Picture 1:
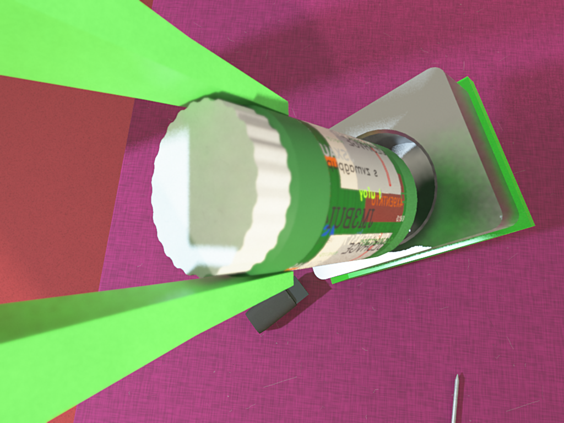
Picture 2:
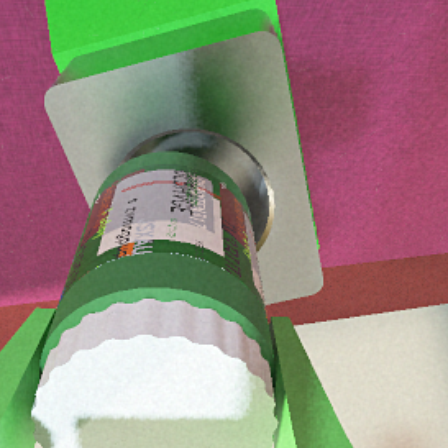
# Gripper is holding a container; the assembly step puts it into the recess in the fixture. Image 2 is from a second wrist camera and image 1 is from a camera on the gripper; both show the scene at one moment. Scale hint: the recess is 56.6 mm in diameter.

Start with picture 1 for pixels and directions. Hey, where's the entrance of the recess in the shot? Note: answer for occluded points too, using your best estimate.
(376, 189)
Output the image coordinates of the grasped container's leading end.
(362, 201)
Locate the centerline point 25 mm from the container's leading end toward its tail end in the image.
(332, 199)
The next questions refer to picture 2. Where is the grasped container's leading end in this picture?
(172, 227)
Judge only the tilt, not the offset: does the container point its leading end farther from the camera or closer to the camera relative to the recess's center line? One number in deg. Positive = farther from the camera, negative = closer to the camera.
1
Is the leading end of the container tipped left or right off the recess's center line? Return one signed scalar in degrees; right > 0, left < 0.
-1
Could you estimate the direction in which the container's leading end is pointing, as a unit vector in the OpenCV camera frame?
[-0.08, -0.60, 0.79]
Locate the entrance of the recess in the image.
(192, 210)
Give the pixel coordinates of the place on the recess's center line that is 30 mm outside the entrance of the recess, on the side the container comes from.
(189, 253)
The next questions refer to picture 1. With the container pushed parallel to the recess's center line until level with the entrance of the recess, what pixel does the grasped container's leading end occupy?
(376, 202)
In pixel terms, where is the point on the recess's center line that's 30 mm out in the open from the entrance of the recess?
(344, 186)
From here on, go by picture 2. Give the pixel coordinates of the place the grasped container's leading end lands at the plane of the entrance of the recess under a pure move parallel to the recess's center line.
(174, 209)
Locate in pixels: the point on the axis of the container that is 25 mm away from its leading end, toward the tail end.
(169, 264)
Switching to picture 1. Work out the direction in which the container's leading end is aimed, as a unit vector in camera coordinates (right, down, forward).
[0.67, 0.02, 0.74]
